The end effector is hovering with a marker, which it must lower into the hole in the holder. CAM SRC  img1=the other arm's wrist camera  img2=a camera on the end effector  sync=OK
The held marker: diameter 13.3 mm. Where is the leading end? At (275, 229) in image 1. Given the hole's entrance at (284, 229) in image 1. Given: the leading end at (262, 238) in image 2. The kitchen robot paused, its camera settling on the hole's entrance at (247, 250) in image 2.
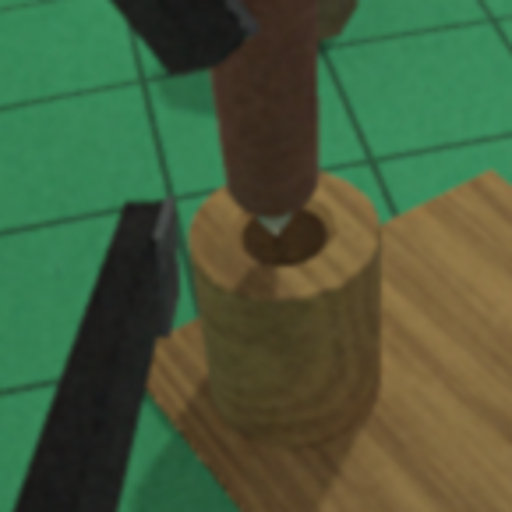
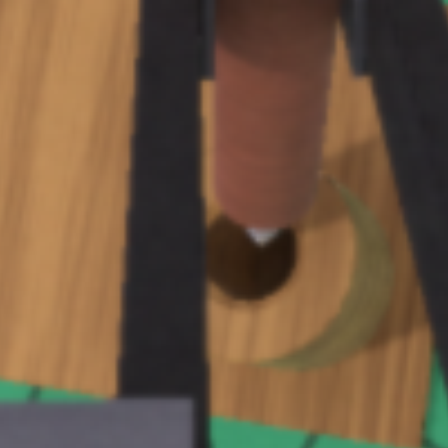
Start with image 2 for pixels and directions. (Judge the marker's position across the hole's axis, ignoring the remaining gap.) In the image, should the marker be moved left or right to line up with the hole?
Left
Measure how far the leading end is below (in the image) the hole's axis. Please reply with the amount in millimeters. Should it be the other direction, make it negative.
-1.2
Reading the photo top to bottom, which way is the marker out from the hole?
Toward the top
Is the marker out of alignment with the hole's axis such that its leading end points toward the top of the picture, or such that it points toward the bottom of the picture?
down
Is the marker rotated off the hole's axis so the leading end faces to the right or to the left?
left
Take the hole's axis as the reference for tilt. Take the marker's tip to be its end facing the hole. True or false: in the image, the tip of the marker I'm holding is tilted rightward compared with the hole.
False
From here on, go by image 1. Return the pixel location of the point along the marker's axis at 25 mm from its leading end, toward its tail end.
(270, 151)
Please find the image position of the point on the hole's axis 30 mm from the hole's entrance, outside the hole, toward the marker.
(272, 73)
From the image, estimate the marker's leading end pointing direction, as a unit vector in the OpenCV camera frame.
[0.01, 0.41, 0.91]
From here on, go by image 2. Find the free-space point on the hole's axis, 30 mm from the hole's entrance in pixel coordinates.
(191, 225)
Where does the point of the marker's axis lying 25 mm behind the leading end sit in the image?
(267, 157)
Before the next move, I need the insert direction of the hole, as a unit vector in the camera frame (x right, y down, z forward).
[0.26, 0.25, 0.93]
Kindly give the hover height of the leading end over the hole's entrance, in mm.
2.4
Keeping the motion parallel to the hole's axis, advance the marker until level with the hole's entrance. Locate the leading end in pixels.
(266, 240)
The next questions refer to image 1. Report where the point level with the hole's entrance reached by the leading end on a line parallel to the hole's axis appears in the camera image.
(276, 241)
